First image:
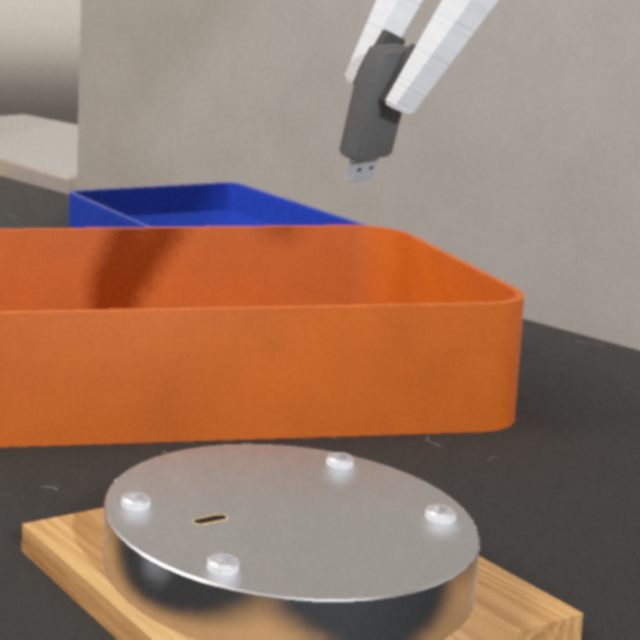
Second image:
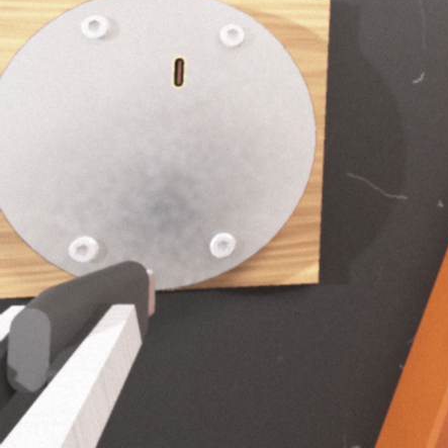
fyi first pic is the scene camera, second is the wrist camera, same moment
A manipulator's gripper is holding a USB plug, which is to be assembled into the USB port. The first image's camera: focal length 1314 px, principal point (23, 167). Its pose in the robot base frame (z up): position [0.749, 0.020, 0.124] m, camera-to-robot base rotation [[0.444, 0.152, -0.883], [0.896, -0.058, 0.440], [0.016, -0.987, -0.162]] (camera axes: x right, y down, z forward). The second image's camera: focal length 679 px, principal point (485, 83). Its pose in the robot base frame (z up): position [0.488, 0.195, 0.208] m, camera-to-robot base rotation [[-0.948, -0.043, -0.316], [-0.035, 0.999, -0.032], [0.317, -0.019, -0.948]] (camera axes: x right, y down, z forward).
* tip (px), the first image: (359, 178)
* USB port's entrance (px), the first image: (210, 519)
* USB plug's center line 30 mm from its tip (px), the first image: (386, 63)
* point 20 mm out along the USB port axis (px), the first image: (213, 437)
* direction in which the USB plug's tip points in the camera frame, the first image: [-0.10, 0.89, 0.44]
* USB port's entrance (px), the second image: (179, 72)
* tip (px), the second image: (148, 293)
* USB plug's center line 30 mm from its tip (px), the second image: (45, 342)
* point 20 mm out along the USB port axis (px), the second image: (170, 69)
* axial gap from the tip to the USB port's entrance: 77.0 mm
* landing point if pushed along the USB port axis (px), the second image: (189, 220)
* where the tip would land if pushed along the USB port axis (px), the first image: (341, 482)

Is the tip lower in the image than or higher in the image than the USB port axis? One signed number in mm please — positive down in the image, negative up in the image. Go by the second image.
42.7

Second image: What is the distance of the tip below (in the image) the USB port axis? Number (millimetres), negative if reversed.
42.7

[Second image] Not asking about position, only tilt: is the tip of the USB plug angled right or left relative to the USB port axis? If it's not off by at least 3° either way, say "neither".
right

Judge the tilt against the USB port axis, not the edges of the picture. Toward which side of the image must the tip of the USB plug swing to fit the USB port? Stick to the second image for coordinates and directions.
Left

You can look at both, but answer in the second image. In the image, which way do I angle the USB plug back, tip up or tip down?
Tip up

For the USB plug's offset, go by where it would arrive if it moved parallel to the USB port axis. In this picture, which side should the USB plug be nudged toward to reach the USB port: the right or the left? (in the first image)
It should be nudged toward the left.

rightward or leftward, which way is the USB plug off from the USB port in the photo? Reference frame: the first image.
rightward
